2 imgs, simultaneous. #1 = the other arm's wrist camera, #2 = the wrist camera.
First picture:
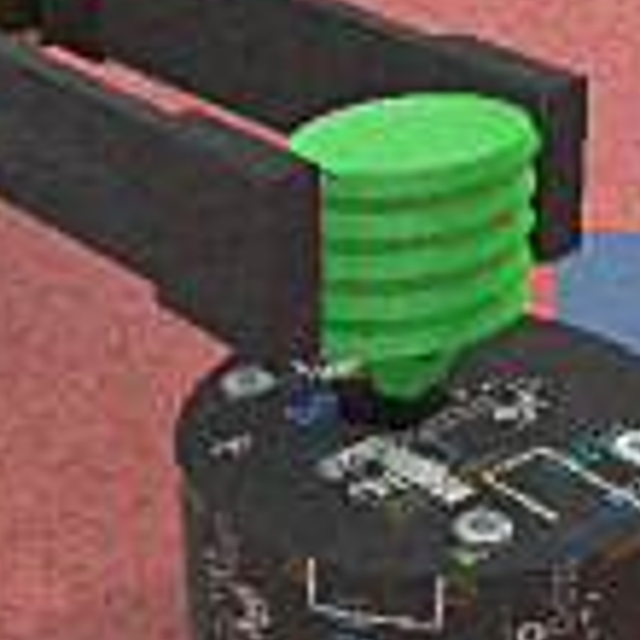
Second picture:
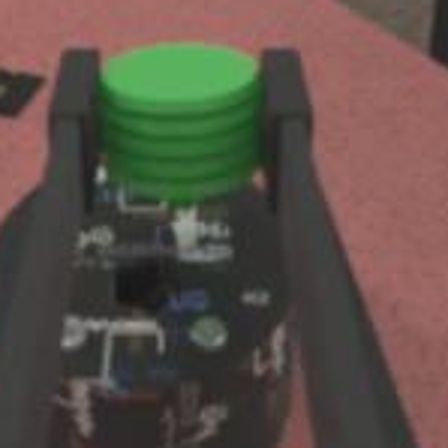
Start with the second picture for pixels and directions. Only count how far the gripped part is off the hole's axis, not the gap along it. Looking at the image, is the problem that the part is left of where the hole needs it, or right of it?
It's right of it.
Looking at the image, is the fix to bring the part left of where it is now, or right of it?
The fix is to bring it left.
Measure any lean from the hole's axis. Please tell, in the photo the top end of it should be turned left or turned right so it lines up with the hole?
right
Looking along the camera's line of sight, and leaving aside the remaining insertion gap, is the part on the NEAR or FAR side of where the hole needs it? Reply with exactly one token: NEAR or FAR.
FAR
